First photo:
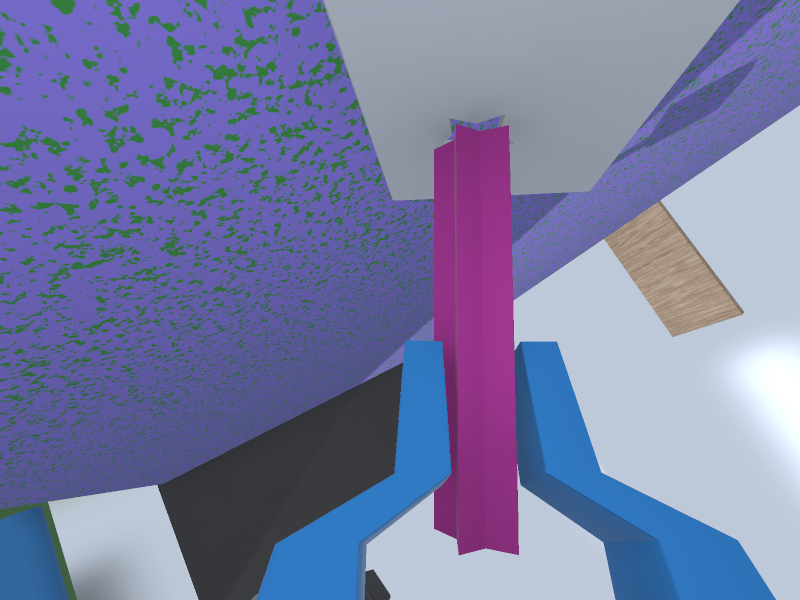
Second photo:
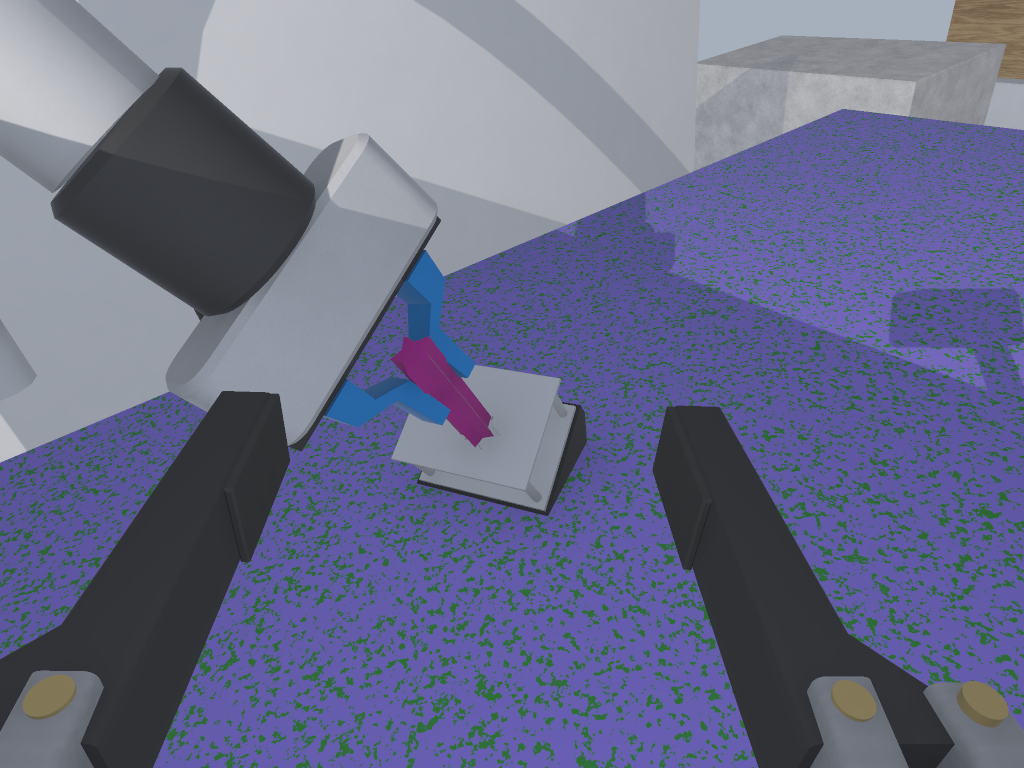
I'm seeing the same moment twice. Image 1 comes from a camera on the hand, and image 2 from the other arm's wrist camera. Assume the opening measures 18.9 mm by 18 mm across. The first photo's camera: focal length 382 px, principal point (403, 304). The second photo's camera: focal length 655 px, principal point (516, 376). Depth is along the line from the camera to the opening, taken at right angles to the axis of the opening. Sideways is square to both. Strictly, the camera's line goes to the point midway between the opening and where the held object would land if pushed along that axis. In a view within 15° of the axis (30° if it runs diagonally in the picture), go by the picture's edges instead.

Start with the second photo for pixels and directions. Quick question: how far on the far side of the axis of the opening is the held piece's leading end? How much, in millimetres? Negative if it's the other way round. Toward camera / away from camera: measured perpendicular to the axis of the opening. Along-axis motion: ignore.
+1.0
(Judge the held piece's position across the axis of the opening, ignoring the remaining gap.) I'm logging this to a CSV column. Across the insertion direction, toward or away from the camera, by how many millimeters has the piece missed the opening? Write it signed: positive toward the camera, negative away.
-1.0
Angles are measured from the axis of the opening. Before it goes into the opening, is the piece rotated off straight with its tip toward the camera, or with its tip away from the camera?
It's rotated with its tip away from the camera.
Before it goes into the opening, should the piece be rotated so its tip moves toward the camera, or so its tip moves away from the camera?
It should be rotated so its tip moves toward the camera.
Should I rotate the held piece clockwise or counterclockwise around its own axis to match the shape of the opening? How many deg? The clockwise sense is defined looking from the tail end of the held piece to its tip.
9° counterclockwise
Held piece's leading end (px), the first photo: (474, 144)
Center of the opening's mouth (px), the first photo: (474, 138)
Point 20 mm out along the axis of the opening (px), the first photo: (476, 221)
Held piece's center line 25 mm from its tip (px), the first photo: (476, 252)
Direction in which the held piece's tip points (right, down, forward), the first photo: [0.01, -0.99, 0.12]
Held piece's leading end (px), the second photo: (478, 429)
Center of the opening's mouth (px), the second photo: (482, 431)
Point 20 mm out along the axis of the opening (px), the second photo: (467, 415)
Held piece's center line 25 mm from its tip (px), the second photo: (461, 410)
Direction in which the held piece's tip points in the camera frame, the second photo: [0.26, 0.43, 0.86]
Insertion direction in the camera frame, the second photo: [0.30, 0.45, 0.84]
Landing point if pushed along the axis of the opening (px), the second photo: (479, 431)
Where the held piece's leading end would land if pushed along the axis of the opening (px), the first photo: (474, 135)
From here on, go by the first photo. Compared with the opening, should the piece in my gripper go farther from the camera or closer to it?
It should go farther from the camera.
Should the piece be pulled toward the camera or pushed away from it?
pushed
